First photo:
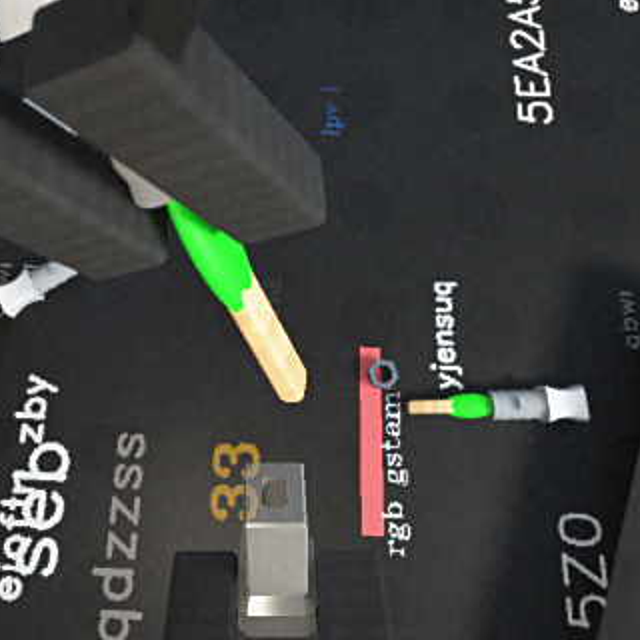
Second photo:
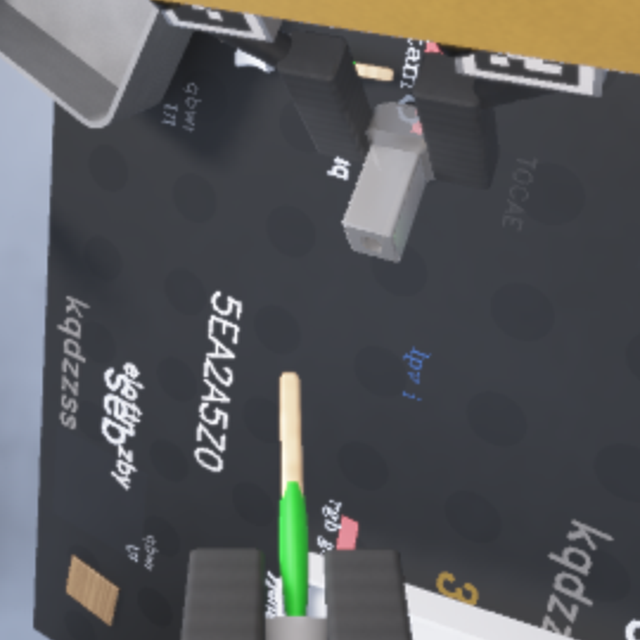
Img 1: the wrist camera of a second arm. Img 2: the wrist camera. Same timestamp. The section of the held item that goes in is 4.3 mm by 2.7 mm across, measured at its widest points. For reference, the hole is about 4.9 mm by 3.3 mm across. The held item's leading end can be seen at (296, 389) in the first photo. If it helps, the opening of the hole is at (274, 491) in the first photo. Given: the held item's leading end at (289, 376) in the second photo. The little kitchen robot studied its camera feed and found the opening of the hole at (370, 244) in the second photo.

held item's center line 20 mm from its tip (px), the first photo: (217, 249)
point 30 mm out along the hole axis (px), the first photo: (269, 316)
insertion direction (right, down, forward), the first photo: [0.04, 0.88, 0.47]
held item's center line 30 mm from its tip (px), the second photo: (296, 628)
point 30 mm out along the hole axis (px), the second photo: (304, 430)
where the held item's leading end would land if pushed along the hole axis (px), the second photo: (347, 221)
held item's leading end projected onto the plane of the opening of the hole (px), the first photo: (297, 535)
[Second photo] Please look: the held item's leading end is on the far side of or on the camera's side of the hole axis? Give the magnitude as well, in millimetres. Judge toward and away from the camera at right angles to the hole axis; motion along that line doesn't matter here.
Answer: camera's side, 5.2 mm
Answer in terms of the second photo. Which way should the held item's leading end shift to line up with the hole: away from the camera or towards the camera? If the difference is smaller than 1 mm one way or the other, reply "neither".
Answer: away
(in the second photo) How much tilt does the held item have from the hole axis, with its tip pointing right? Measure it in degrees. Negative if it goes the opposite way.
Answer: -22
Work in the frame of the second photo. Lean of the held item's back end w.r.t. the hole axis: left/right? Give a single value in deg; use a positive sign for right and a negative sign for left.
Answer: 22
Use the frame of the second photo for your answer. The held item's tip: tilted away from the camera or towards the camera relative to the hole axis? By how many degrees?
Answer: away, 5 degrees
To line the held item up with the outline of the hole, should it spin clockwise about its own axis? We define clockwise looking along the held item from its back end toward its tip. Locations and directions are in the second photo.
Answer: no
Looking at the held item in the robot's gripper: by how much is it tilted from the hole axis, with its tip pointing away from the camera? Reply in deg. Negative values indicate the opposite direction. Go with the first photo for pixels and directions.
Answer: -1
